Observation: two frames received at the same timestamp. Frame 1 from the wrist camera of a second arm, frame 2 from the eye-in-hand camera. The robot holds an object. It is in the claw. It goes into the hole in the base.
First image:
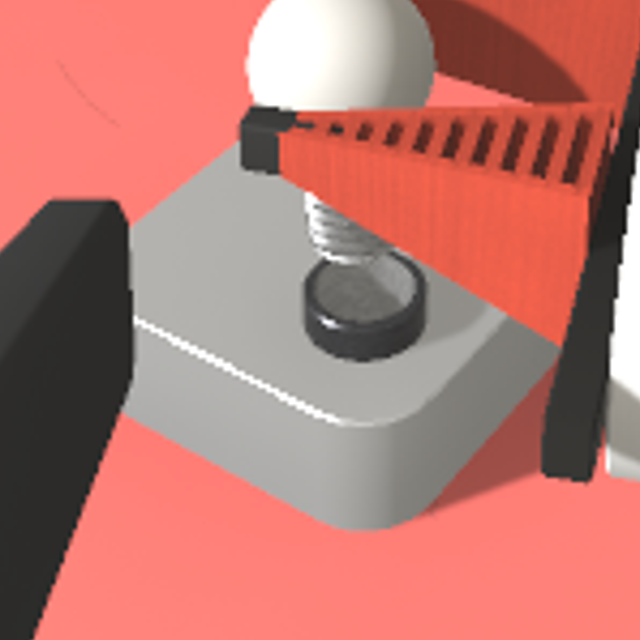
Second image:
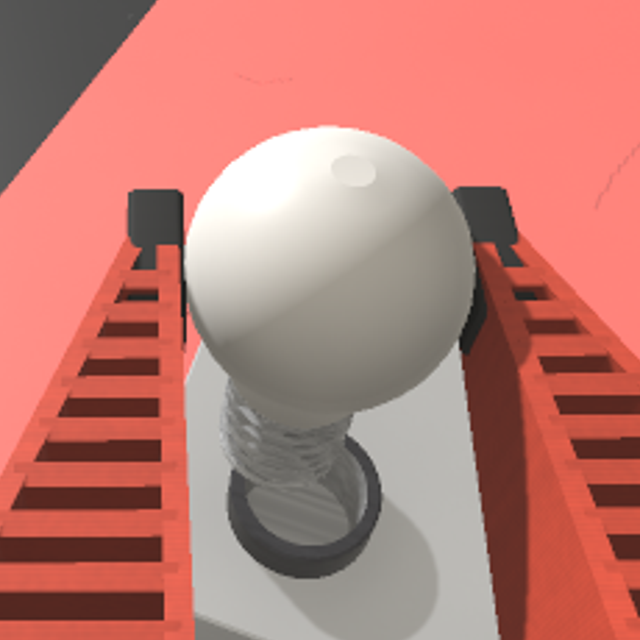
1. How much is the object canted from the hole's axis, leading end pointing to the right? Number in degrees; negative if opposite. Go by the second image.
-1
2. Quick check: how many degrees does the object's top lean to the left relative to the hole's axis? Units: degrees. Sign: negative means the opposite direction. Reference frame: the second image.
-1
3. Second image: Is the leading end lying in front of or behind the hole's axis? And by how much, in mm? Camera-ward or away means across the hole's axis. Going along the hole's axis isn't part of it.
in front, 1.7 mm
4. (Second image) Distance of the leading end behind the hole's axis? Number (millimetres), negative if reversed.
-1.7
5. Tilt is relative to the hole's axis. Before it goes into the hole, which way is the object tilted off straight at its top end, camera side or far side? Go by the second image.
Far side
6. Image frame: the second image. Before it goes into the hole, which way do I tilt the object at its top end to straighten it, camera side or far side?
Camera side
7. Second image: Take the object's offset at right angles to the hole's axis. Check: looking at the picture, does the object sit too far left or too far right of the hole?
Too far left
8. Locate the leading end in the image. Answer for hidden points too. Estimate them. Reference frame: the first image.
(356, 237)
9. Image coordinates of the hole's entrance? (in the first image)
(365, 286)
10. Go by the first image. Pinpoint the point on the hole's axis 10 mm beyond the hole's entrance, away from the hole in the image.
(364, 236)
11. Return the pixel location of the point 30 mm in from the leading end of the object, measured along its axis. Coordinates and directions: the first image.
(341, 64)
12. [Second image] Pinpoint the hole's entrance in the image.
(306, 486)
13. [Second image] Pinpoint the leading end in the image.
(278, 438)
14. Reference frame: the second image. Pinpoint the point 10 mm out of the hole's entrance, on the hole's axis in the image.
(316, 451)
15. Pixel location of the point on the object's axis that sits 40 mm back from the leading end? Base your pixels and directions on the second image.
(346, 195)
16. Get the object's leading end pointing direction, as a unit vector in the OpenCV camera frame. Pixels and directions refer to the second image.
[-0.04, 0.65, 0.76]
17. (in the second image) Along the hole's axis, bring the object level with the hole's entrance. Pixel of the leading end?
(266, 487)
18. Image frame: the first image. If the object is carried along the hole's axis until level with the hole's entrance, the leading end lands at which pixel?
(357, 308)
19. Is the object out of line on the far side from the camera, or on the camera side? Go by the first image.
On the camera side, 4.7 mm.
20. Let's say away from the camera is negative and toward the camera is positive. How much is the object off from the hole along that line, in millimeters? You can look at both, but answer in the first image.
+4.7 mm
